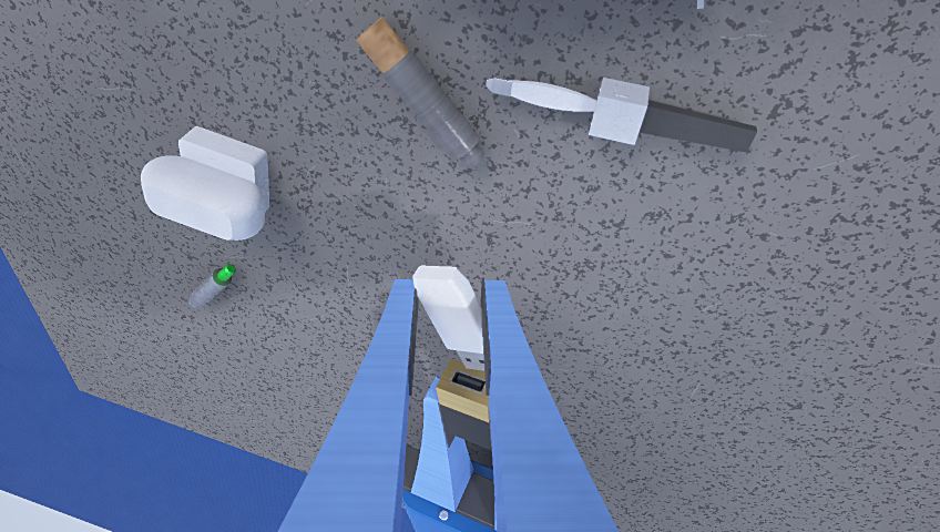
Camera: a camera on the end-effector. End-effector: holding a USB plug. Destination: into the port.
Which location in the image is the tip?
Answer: (482, 365)
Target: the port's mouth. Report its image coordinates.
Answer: (468, 381)
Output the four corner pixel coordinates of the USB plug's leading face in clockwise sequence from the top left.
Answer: (470, 358), (499, 362), (495, 372), (465, 368)
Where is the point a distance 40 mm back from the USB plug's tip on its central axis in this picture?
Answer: (442, 287)
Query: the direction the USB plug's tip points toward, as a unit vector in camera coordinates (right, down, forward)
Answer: [0.33, 0.72, 0.61]
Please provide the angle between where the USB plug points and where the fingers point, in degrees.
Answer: 86°
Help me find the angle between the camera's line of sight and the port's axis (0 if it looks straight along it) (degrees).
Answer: 30°
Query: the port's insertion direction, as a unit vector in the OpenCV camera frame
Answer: [0.06, 0.66, 0.75]
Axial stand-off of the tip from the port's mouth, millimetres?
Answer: 11.6 mm
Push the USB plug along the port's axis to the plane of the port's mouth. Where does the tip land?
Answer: (484, 382)
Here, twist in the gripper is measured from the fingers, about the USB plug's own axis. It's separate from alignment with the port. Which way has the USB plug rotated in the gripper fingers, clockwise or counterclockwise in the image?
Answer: Clockwise
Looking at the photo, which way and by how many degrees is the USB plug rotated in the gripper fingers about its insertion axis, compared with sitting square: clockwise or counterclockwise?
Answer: clockwise, 26°
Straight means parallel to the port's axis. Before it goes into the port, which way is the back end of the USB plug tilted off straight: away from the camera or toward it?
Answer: The back end is tilted 10° away from the camera.
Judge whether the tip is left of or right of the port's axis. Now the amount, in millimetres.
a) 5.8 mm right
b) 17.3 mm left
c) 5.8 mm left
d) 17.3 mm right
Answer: a
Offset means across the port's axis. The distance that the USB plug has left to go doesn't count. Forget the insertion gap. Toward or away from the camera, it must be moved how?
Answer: Away from the camera
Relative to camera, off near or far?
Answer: Near
